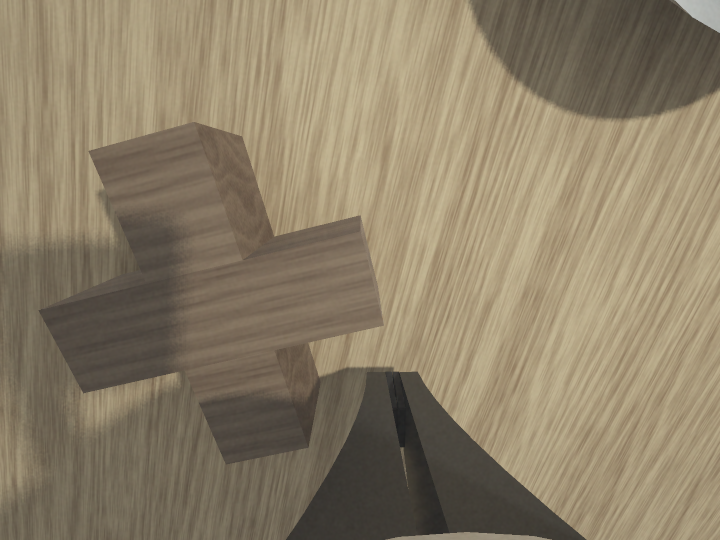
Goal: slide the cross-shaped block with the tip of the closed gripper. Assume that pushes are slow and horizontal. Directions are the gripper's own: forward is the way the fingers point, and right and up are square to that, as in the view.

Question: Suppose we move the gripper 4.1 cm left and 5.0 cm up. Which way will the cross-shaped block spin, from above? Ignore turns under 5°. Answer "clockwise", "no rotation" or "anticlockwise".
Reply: anticlockwise

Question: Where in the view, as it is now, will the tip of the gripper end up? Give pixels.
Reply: [258, 246]

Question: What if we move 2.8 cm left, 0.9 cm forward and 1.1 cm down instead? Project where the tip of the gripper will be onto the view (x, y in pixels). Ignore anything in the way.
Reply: [316, 399]

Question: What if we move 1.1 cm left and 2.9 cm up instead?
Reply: [359, 312]

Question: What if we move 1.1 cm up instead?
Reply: [392, 359]
